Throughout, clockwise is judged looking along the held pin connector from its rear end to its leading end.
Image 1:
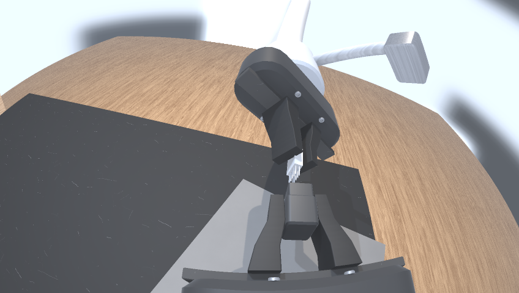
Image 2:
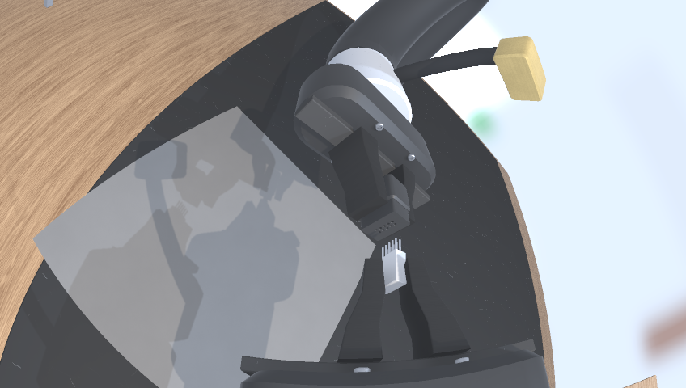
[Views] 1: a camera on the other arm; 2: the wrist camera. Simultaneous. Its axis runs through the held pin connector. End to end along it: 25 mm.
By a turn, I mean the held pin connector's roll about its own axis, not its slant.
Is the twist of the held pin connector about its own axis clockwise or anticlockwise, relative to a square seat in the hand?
Clockwise
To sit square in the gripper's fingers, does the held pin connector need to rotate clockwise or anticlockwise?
Anticlockwise
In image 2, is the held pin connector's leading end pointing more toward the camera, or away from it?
Away
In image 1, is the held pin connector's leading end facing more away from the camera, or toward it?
Toward
